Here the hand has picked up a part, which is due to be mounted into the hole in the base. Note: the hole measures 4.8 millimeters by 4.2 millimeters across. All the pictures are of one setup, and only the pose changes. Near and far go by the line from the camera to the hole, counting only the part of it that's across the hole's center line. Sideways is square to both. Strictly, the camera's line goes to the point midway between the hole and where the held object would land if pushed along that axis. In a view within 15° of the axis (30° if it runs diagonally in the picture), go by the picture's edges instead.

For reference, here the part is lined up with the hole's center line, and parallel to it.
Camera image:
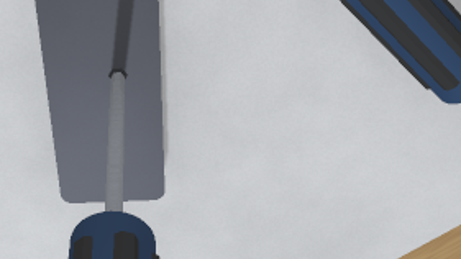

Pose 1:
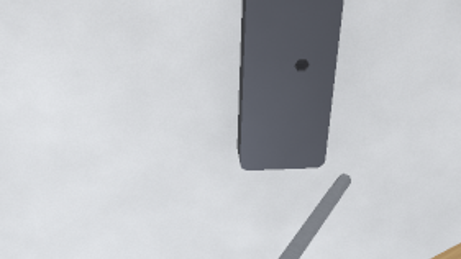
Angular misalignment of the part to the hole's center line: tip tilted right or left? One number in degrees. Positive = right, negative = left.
+22
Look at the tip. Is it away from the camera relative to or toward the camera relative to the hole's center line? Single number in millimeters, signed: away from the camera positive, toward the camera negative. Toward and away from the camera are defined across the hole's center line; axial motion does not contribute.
-3.3
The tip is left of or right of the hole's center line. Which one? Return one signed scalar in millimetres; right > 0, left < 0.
+1.3
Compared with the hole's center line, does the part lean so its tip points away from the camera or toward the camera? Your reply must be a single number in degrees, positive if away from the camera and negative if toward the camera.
+22

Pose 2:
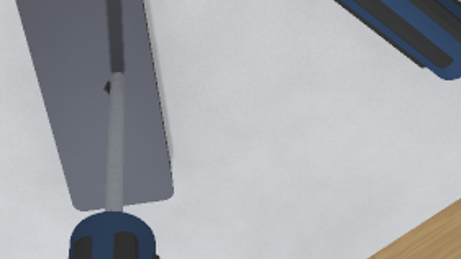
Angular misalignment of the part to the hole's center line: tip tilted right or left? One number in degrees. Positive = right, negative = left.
+2
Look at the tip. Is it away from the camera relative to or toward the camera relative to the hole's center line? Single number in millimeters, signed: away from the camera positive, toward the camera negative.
-4.4
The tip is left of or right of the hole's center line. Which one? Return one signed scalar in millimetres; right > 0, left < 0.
+1.4
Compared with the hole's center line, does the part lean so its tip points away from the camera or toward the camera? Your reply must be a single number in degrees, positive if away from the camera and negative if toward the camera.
+3
